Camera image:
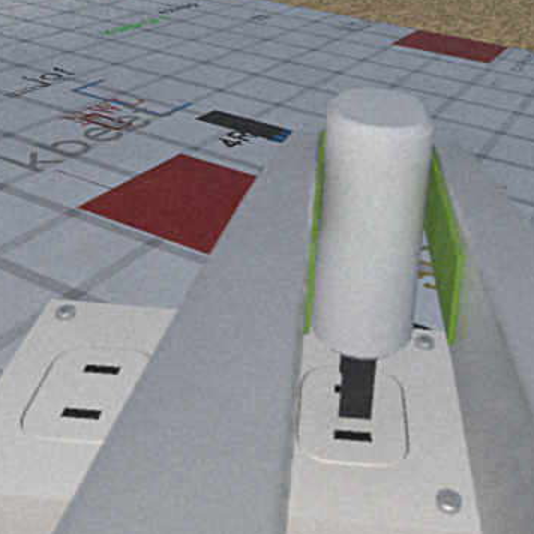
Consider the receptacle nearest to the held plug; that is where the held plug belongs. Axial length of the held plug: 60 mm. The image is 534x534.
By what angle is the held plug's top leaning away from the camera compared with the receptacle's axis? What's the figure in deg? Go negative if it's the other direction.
0.3
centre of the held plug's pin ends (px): (354,394)
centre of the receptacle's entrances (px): (352,412)
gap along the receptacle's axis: 4 mm
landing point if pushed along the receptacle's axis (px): (352,412)
